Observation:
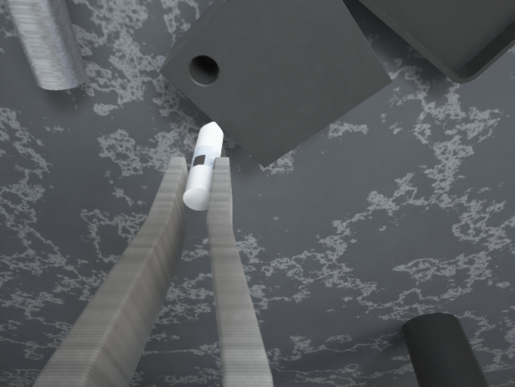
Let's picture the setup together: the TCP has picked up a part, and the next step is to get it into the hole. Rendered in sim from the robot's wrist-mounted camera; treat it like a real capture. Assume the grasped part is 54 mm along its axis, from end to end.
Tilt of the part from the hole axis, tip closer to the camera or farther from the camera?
Farther
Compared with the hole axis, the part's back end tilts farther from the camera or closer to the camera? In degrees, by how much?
Closer, 2°
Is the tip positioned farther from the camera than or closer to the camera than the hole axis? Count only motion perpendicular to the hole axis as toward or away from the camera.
Farther
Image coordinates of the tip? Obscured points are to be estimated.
[213, 124]
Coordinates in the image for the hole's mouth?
[203, 71]
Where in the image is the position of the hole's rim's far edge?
[201, 84]
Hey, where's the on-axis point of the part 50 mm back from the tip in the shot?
[199, 192]
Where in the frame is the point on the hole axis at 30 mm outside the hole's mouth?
[194, 105]
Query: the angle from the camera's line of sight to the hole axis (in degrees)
25°
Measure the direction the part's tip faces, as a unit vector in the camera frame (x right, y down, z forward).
[0.00, -0.66, 0.75]
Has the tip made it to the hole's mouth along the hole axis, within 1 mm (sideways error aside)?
Yes
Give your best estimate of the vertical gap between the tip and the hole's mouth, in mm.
0 mm
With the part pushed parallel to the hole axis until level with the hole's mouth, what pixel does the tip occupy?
[213, 123]
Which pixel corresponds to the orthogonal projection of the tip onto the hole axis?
[203, 71]
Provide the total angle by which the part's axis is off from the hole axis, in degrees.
2°
